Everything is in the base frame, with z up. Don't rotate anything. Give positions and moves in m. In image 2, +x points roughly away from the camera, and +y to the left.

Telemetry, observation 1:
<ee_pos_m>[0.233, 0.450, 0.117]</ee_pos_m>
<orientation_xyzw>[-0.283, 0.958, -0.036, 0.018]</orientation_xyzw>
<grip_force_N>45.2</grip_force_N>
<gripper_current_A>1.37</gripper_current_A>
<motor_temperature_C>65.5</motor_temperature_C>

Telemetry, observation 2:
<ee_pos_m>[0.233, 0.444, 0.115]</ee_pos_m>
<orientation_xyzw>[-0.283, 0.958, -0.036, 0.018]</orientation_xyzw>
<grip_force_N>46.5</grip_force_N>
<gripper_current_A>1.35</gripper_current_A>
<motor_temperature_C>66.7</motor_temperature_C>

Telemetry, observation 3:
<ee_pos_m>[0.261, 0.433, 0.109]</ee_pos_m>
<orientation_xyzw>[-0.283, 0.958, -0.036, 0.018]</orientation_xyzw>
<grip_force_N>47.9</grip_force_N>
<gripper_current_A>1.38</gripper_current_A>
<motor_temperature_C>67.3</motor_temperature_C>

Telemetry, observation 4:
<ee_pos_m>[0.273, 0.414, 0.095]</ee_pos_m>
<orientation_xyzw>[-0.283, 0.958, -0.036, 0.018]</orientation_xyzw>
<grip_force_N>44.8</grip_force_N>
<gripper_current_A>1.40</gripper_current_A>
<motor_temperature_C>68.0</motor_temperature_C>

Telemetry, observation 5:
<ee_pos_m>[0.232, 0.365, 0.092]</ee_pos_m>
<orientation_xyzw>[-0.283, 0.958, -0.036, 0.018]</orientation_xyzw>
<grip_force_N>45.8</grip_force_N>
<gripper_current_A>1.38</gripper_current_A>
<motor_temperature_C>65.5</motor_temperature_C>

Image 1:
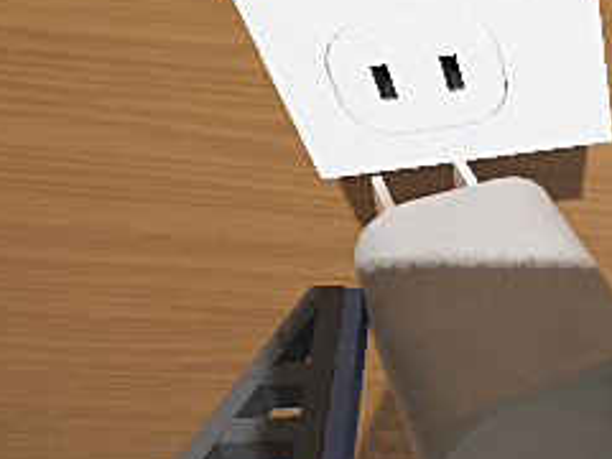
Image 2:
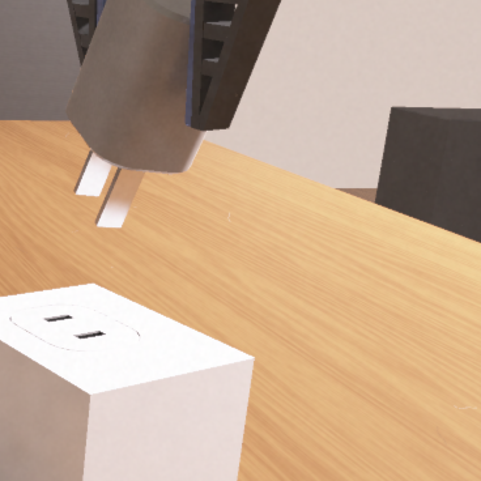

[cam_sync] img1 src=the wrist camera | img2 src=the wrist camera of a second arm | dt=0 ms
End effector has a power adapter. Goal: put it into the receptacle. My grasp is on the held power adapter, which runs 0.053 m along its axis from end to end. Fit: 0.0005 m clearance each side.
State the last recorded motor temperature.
65.5 C

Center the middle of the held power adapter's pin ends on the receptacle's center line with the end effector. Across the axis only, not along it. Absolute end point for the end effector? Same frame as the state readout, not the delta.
[0.233, 0.368, 0.092]
